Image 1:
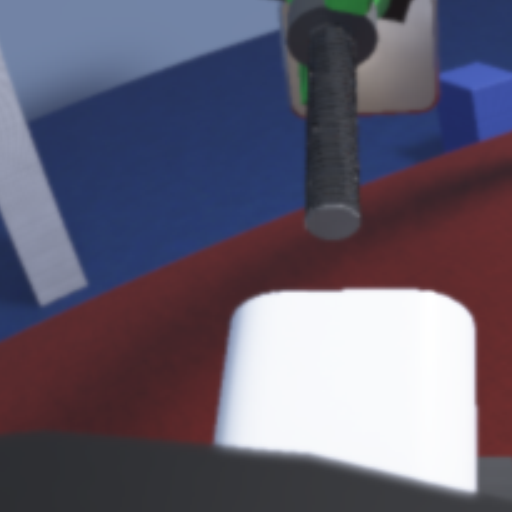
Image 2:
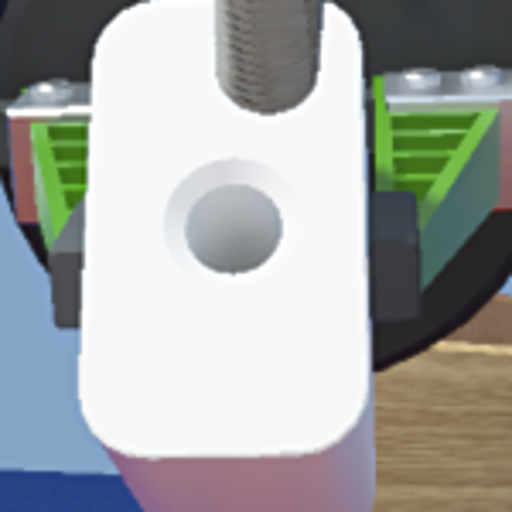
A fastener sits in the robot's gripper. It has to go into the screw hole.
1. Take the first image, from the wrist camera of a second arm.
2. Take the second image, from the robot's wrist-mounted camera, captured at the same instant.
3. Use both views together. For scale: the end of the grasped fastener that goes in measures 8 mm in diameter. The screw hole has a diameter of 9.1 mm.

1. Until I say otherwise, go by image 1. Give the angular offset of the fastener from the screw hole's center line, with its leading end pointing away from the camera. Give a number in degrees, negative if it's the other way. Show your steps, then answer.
Leading end at (332, 224)
30 mm back along its center line: (331, 77)
If it were straight, that would be at (348, 85)
The difference has a component of 7.1 px towards the camera
At about 4.67 px/mm, that's 7.1 / 4.67 = 1.5 mm
Its rear end leans asin(1.5 / 30) = 3° that way, so its leading end points away from the camera
Answer: 3
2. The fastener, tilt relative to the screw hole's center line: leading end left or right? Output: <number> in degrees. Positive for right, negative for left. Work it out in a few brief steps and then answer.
Leading end at (332, 224)
30 mm back along its center line: (331, 77)
If it were straight, that would be at (348, 85)
The difference has a component of 16.9 px left
At about 6.26 px/mm, that's 16.9 / 6.26 = 2.7 mm
Its rear end leans asin(2.7 / 30) = 5° that way, so its leading end points right
Answer: 5
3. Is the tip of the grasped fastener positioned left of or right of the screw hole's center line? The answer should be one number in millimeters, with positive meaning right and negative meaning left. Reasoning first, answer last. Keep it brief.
Leading end at (332, 224), screw hole at (359, 406)
Gap along the axis ≈ 29.1 mm
Pushed straight in, it lands at (315, 407)
Its miss has a component of 43.5 px left
Scale that way ≈ 8.22 px/mm
Offset = 43.5 / 8.22 = 5.3 mm
Answer: -5.3
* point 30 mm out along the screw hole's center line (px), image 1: (371, 217)
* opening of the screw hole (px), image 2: (232, 221)
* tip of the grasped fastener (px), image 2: (267, 72)
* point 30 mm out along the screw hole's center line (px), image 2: (195, 67)
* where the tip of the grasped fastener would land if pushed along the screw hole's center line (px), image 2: (291, 222)
